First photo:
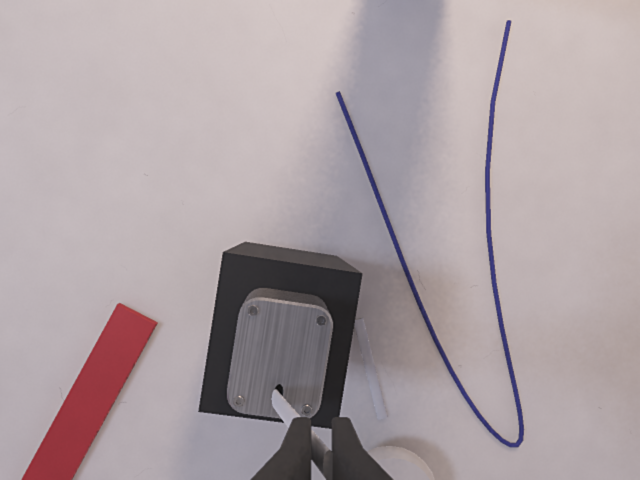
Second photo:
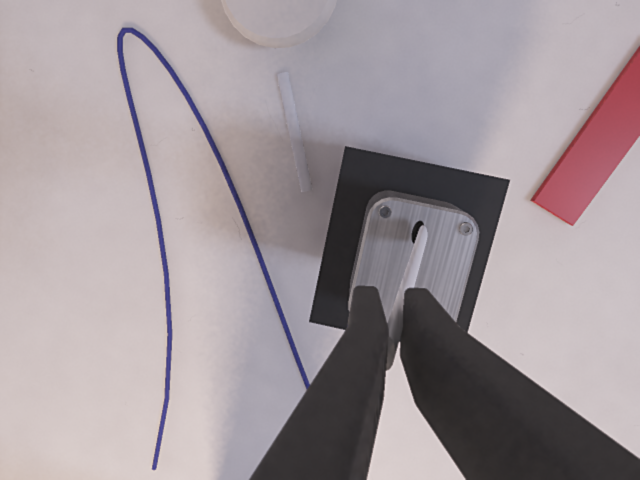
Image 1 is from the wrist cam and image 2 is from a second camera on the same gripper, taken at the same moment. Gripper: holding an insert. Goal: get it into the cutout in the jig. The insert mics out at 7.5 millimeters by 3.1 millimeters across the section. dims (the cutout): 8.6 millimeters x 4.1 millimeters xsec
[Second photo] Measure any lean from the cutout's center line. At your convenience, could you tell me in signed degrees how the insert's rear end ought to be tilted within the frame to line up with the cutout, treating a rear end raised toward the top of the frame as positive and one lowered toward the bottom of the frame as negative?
+7°
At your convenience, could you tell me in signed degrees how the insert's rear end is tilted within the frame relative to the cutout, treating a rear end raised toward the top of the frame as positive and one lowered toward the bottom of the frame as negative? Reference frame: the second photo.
-7°
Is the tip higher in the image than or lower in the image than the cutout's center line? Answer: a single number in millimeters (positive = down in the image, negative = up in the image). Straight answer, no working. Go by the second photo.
0.2
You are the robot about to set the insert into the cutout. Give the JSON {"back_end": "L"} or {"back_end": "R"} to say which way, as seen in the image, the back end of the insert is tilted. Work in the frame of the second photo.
{"back_end": "L"}
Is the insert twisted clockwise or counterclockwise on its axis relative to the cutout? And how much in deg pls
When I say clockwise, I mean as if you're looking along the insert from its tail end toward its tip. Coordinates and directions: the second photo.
9° counterclockwise
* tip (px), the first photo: (275, 399)
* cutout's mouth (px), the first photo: (278, 394)
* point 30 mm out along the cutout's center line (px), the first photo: (276, 425)
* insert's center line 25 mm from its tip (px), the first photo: (288, 415)
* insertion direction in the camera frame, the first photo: [-0.07, -0.04, 1.00]
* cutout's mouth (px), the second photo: (417, 232)
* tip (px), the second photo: (422, 236)
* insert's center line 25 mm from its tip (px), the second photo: (414, 262)
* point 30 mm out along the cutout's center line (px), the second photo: (430, 250)
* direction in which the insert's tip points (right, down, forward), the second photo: [0.29, -0.30, 0.91]
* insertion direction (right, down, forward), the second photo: [0.09, -0.19, 0.98]
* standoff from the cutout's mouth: 5.8 mm
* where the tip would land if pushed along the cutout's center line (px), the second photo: (420, 233)
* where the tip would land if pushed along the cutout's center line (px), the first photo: (275, 393)
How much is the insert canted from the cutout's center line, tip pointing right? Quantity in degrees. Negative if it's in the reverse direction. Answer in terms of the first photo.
-11
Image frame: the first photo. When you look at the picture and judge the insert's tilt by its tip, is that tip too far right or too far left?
The tip is too far left.
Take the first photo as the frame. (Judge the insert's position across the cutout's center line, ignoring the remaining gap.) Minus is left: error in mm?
-0.9 mm
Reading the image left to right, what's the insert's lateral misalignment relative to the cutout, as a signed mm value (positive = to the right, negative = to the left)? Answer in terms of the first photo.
-0.9 mm
